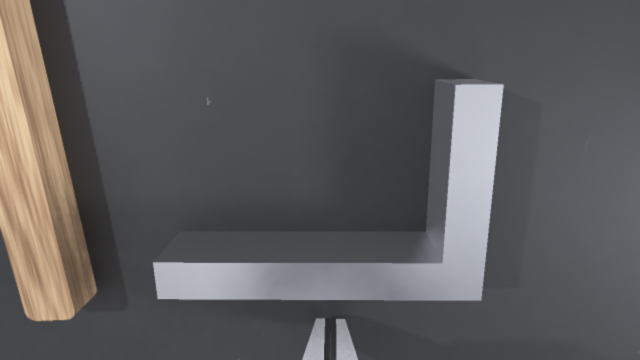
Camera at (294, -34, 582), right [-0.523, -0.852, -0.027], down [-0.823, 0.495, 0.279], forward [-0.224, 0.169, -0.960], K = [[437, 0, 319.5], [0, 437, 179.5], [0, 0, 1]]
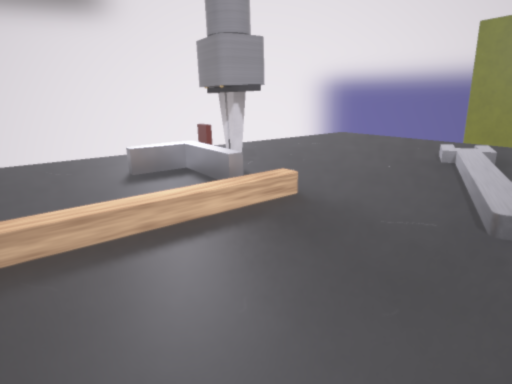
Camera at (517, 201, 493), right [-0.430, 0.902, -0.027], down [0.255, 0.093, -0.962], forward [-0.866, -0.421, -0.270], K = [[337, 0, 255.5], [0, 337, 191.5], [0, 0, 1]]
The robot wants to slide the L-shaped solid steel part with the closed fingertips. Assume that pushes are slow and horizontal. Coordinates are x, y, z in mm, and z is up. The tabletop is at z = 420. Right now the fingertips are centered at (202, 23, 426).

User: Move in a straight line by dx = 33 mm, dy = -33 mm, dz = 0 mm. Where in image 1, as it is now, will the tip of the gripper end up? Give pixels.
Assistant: (360, 225)

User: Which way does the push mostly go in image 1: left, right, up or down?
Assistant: up

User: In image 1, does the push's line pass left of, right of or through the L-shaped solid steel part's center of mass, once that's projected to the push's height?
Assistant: Through it

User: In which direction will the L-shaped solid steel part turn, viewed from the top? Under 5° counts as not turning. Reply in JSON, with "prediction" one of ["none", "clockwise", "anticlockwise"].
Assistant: {"prediction": "none"}
